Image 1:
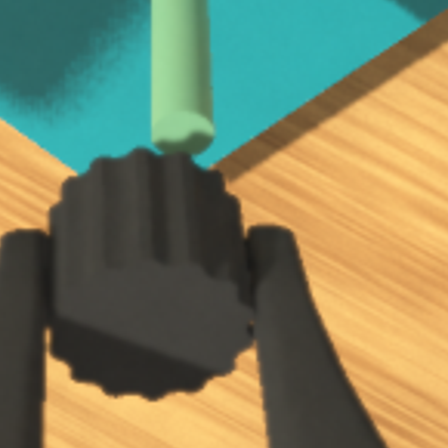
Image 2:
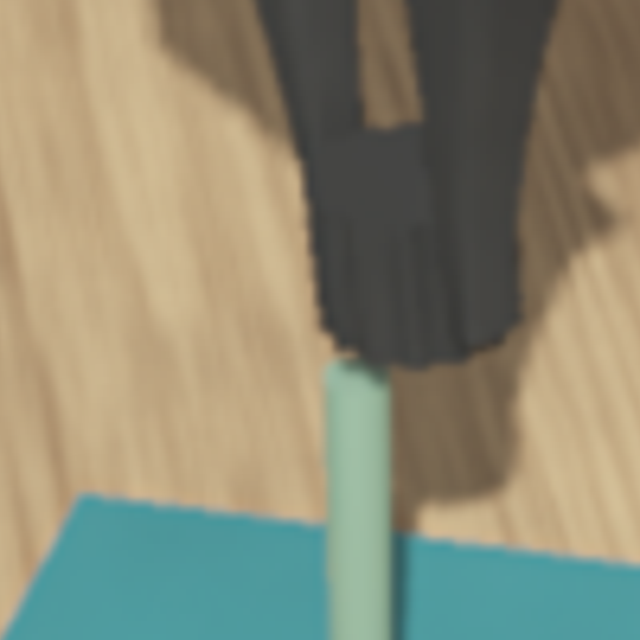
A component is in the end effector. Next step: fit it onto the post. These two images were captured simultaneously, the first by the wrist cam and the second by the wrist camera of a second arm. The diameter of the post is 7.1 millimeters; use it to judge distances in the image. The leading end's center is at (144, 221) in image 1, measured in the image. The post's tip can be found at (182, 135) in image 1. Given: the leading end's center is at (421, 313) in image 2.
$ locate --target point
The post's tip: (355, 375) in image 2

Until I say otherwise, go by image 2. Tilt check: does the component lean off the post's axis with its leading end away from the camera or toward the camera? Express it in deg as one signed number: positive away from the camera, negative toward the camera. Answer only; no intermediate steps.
0
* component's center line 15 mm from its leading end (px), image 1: (150, 320)
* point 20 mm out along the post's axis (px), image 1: (185, 269)
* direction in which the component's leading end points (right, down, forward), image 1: [-0.03, -0.70, 0.71]
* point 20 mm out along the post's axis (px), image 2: (352, 212)
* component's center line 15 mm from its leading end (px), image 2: (409, 188)
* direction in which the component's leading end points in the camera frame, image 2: [0.02, 0.80, 0.60]
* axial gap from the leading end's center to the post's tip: 8.2 mm
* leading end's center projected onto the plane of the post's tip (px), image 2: (421, 377)
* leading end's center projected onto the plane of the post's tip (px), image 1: (145, 170)
